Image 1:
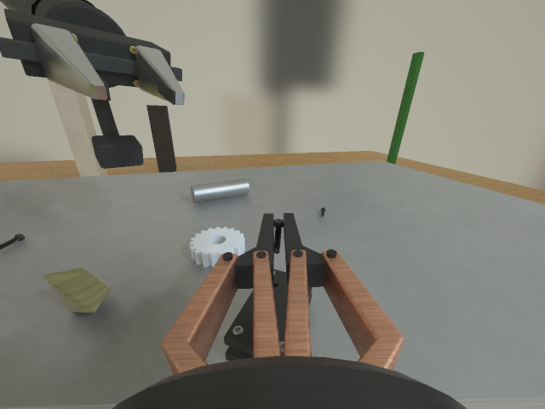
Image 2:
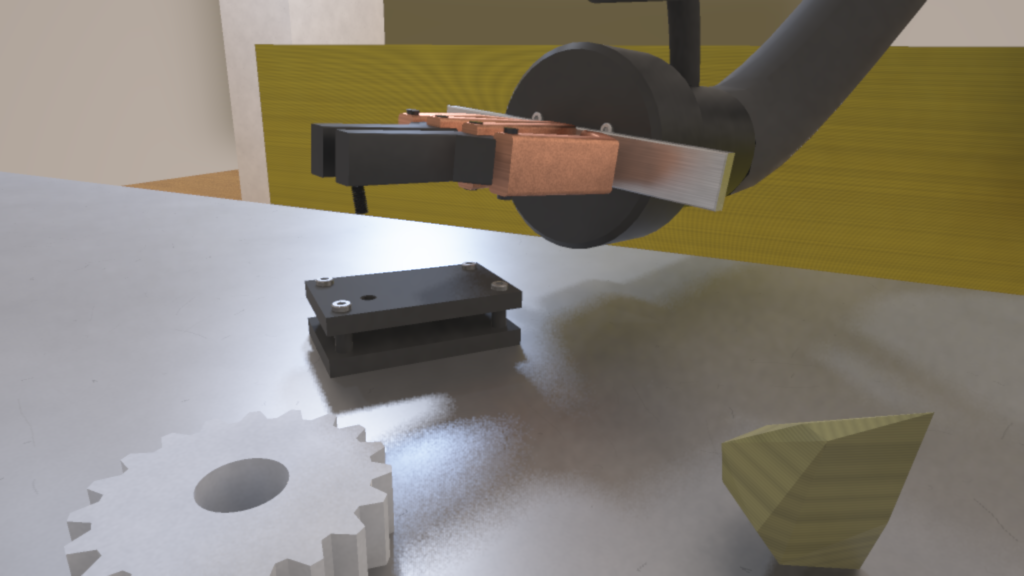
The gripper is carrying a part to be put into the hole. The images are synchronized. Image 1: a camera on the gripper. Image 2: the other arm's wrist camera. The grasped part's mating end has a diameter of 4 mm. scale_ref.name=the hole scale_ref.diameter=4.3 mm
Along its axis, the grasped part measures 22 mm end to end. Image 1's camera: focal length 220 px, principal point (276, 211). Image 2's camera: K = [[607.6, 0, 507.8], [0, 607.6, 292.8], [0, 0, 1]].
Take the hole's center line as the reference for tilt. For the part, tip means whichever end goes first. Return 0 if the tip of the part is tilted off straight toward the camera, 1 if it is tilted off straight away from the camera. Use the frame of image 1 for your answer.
0

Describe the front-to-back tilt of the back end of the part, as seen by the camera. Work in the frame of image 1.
Leaning away from the camera

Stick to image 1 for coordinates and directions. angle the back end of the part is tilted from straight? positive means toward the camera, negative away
-7°

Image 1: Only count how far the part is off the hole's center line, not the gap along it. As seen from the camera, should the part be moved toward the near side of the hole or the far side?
near

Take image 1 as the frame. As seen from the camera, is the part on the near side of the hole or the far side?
far

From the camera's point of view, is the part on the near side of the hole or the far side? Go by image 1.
The far side.
